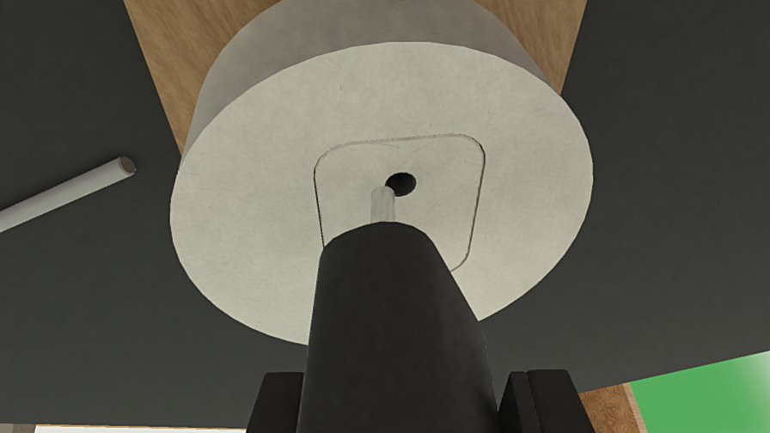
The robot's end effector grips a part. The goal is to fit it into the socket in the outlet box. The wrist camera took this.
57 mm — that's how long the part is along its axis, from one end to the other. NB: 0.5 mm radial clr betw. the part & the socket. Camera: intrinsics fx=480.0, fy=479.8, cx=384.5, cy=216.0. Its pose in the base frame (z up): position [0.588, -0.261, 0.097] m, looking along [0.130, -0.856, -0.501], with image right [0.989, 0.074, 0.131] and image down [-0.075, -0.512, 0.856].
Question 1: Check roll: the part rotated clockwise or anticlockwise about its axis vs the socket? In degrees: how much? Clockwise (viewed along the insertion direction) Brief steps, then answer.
Across its tip, its midline runs from (394, 231) to (413, 224)
Matched to the socket, that would run from (393, 228) to (414, 227)
So it's rolled about 25° anticlockwise
Answer: Anticlockwise, 25°
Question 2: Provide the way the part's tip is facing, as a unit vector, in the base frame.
[0.14, -0.31, -0.94]
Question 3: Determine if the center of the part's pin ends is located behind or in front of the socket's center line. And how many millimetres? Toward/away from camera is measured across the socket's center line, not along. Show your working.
Tip at (403, 228), socket at (399, 219)
Gap along the axis ≈ 5.2 mm
Pushed straight in, it lands at (399, 209)
Its miss has a component of 9.3 px toward the viewer
Scale that way ≈ 3.44 px/mm
Offset = 9.3 / 3.44 = 2.7 mm
Answer: In front, 2.7 mm
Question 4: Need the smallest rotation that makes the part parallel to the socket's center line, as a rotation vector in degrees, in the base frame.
[3, 7, -2]
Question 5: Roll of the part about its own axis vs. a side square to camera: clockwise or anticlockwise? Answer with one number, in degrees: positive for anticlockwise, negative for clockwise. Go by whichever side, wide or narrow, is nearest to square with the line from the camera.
22
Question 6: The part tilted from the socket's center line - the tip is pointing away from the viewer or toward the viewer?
Away
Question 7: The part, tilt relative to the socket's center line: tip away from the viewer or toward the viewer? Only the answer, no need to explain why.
Away
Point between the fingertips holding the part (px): (414, 393)
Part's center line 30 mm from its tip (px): (411, 364)
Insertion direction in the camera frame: [-0.13, -0.69, 0.71]
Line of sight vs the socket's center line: 46°
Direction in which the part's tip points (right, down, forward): [-0.01, -0.66, 0.75]
